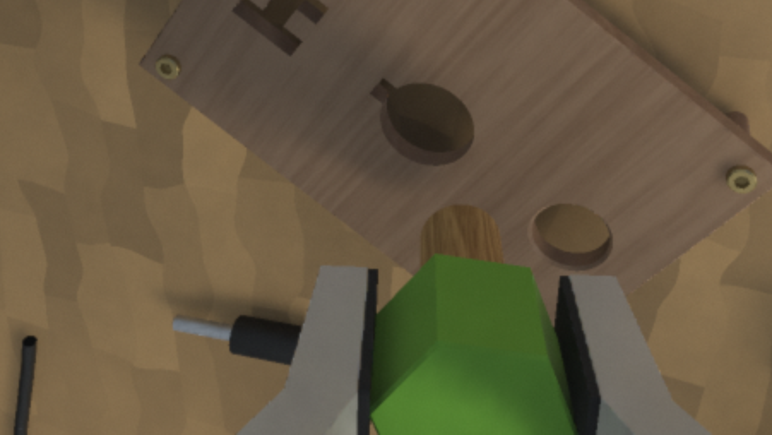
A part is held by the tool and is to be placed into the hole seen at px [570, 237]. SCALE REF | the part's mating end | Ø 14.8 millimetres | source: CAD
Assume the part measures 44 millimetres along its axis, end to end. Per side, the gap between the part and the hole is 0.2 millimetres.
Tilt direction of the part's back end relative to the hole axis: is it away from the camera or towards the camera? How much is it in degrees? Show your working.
If it were straight, the part would be seen about 43° from end-on
It's seen about 34° from end-on
Its back end leans 43 - 34 = 9° towards the camera, so its tip points away from the camera
=> towards, 9°
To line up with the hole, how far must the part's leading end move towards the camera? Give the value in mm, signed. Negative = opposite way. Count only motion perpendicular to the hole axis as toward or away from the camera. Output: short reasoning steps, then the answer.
Tip at [460, 239], hole at [570, 237]
Gap along the axis ≈ 13.2 mm
Pushed straight in, it lands at [474, 195]
Its miss has a component of 14.7 px towards the camera
Scale that way ≈ 4.0 px/mm
Offset = 14.7 / 4.0 = 3.7 mm
=> -3.7
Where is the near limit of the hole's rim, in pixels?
[578, 207]
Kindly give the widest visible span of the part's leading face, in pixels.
80 px
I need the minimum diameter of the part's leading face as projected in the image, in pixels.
69 px
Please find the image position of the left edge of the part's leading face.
[420, 233]
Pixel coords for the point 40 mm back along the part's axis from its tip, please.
[472, 404]
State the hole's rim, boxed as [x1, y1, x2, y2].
[531, 205, 609, 268]
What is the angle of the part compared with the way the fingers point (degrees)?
0°
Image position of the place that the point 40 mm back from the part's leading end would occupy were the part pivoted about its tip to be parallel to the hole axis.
[399, 424]
